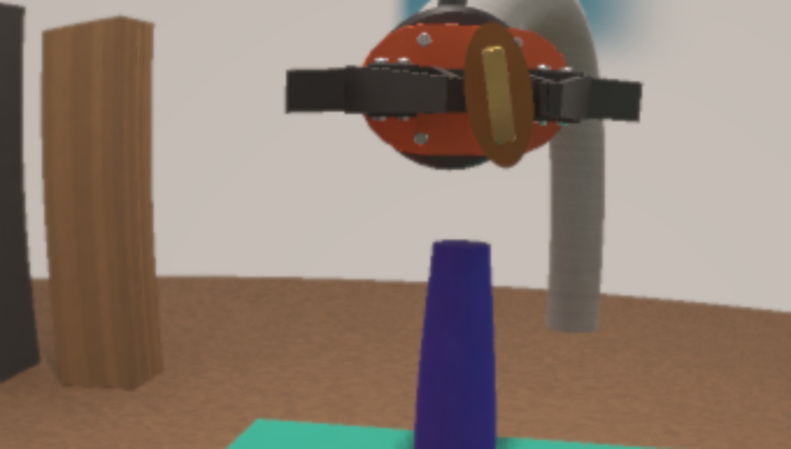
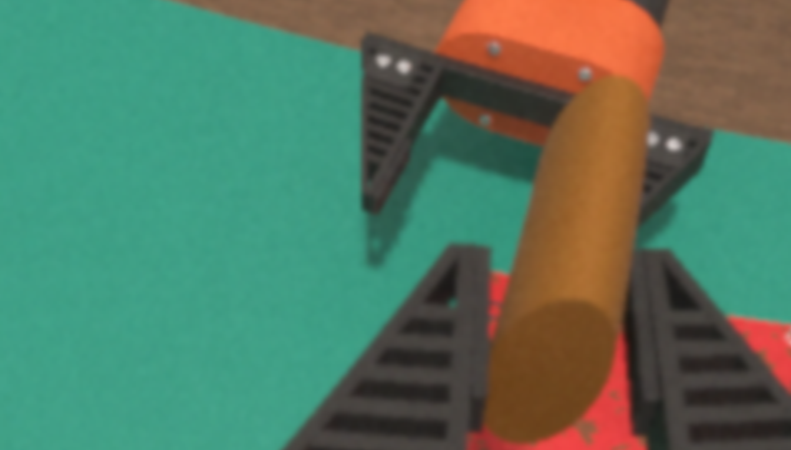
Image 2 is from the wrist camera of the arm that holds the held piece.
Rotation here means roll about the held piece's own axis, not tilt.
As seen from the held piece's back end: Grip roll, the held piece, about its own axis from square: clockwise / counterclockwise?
clockwise

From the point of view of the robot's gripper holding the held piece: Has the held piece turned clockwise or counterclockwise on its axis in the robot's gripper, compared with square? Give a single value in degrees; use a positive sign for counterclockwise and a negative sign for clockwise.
-10

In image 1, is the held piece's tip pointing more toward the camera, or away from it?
toward

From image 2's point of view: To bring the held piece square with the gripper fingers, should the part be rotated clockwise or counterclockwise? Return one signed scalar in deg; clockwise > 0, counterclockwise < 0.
-10

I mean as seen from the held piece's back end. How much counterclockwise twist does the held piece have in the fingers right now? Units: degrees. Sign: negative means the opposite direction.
-10
